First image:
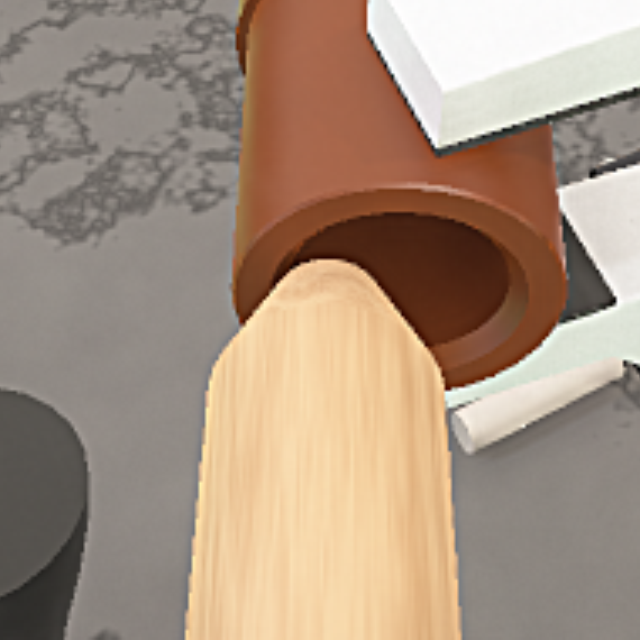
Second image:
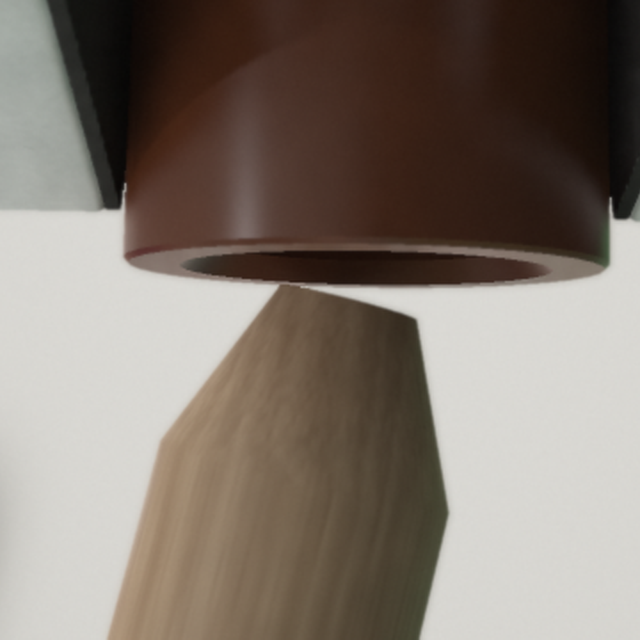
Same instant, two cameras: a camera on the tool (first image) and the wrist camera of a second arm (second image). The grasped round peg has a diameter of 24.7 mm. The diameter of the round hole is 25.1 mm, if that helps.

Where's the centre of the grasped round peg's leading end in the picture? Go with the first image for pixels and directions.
[327, 303]

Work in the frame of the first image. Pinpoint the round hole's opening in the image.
[399, 297]

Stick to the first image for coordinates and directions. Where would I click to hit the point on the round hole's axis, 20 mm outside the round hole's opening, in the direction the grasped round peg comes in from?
[402, 459]

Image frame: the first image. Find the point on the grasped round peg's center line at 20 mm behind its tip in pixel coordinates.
[325, 437]

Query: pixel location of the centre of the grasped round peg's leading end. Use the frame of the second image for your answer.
[348, 302]

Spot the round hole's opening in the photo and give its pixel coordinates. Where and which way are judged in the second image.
[365, 270]

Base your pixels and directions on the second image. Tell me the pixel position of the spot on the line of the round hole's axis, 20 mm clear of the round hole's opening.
[361, 531]

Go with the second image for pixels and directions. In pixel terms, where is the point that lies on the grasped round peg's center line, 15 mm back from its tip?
[304, 477]

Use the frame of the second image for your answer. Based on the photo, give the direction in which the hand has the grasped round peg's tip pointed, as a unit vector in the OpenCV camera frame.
[0.24, -0.96, 0.13]

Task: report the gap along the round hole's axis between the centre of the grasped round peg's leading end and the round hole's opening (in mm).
2.0

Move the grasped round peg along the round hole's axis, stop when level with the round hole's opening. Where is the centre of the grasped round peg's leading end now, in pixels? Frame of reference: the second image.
[348, 278]

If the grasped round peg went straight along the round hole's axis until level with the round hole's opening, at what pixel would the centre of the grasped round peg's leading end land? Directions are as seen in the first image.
[327, 288]

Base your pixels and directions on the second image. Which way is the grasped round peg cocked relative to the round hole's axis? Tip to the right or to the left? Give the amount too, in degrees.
13° right

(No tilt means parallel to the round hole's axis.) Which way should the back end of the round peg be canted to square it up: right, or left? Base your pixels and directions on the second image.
It should be canted right.

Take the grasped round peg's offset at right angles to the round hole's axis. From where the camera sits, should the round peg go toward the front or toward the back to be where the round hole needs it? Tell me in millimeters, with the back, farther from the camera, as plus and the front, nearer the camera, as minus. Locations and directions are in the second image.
-8.0 mm

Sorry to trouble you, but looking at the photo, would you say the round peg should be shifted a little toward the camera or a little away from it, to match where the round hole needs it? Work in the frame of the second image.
toward

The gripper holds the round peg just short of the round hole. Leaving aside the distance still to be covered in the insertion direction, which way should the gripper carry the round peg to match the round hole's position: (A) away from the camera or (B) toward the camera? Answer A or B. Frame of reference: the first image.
A
